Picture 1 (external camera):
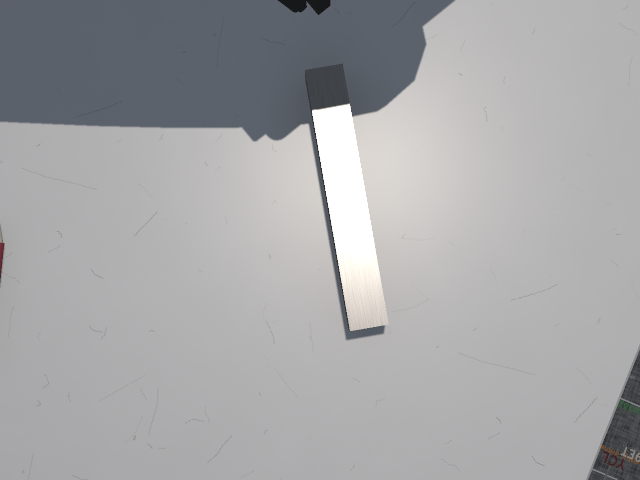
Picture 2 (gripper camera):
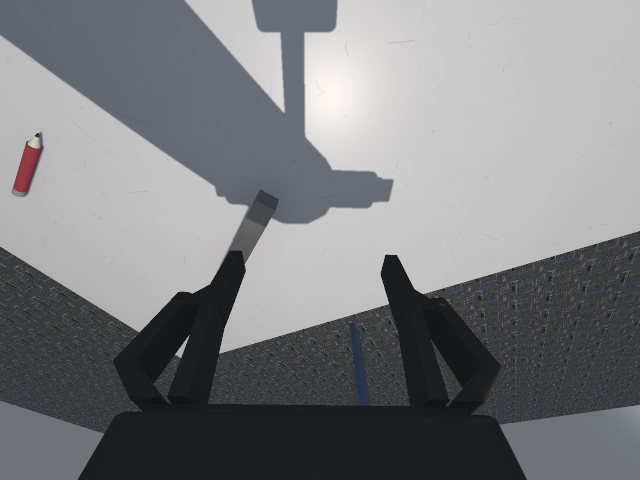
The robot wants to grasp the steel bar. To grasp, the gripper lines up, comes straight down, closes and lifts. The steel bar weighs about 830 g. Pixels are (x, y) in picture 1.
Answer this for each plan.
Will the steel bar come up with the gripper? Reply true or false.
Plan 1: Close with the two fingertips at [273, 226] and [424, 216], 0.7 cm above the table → true
